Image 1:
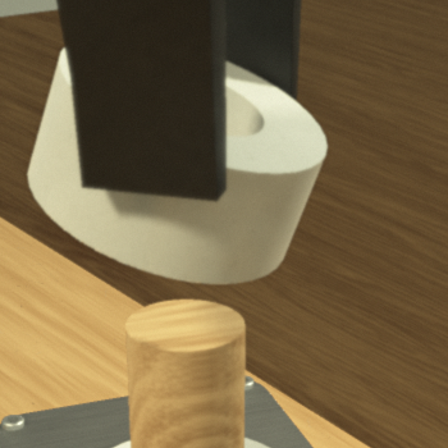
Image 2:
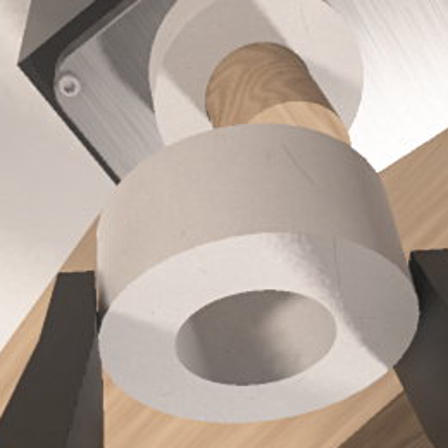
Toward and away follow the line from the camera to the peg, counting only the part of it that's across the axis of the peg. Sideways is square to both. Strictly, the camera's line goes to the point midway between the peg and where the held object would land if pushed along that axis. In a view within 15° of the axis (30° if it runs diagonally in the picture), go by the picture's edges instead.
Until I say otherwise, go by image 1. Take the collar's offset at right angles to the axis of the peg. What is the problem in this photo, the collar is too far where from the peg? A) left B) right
A
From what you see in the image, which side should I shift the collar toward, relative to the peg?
The right
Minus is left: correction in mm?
4.1 mm
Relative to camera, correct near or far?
Far
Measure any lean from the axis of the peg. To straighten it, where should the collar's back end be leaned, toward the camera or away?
It should be leaned away from the camera.
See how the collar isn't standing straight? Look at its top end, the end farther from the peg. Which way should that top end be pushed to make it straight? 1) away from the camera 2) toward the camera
1
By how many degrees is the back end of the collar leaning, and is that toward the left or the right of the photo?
18°, toward the right.
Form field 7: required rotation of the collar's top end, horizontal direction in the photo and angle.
Left, 18°
